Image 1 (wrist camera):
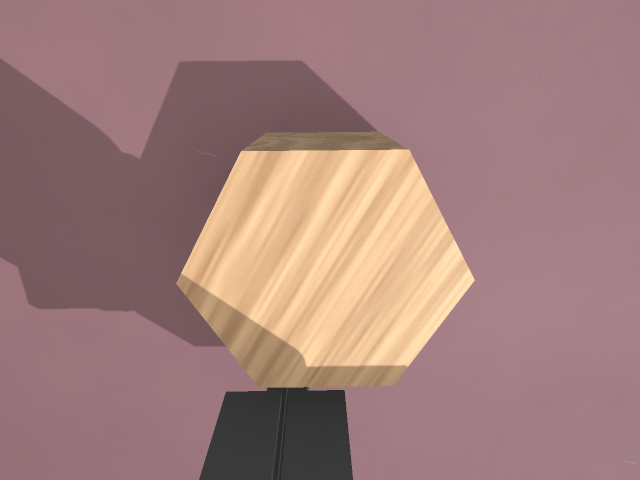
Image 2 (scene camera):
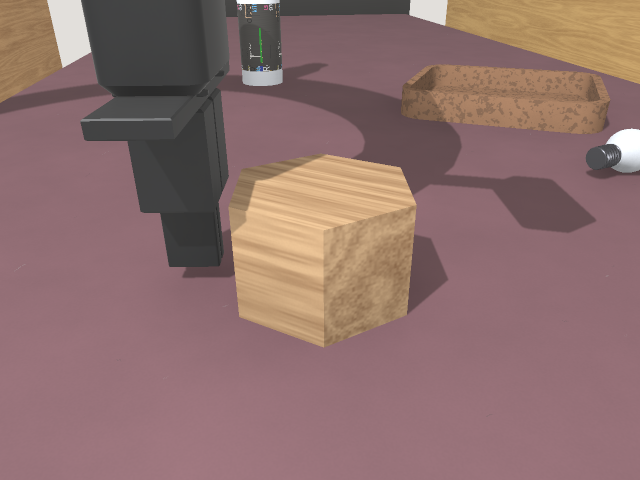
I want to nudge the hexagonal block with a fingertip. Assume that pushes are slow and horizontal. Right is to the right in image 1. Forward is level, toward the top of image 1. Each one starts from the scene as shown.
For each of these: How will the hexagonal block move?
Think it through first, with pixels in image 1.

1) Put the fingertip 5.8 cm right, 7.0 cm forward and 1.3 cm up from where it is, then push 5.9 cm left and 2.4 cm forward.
Center of mass: (324, 248)
Path: (489, 186) to (276, 95)
Looking along the push, its line passes 3.4 cm right of the center of mass.
Pushing on the right turns it counterclockwise.
Answer: It slides, and turns counterclockwise by about 35° (seen from above).

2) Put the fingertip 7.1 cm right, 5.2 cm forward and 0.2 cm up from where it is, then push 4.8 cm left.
Center of mass: (324, 248)
Path: (507, 232) to (360, 232)
The line of the push goes through the center of mass.
That leaves almost no lever to turn it.
Answer: It slides along with almost no turn.

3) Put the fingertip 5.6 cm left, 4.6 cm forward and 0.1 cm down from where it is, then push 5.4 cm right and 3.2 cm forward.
Center of mass: (324, 248)
Path: (120, 248) to (279, 151)
Looking along the push, its line passes 2.9 cm left of the center of mass.
Pushing on the left turns it clockwise.
Answer: It slides, and turns clockwise by about 40° (seen from above).

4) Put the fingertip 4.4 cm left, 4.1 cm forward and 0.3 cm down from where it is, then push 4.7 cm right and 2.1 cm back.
Center of mass: (324, 248)
Path: (161, 259) to (299, 312)
Looking along the push, its line passes 3.2 cm right of the center of mass.
Pushing on the right turns it counterclockwise.
Answer: It slides, and turns counterclockwise by about 40° (seen from above).

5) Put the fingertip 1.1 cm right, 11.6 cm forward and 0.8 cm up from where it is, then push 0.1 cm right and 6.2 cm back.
Center of mass: (324, 248)
Path: (322, 2) to (323, 233)
The line of the push goes through the center of mass.
That leaves almost no lever to turn it.
Answer: It slides along with almost no turn.
